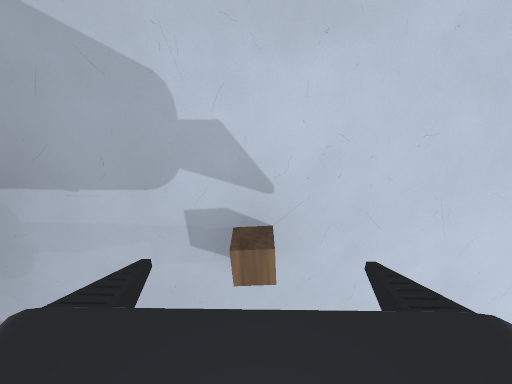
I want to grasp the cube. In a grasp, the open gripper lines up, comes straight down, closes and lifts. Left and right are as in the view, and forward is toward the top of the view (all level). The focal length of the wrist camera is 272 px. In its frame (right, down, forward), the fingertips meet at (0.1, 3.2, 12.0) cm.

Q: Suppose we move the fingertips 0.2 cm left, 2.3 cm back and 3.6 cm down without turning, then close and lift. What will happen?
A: It's held firmly, and lifts cleanly.

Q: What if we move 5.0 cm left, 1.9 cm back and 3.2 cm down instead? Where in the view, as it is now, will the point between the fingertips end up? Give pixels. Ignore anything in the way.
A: (172, 254)
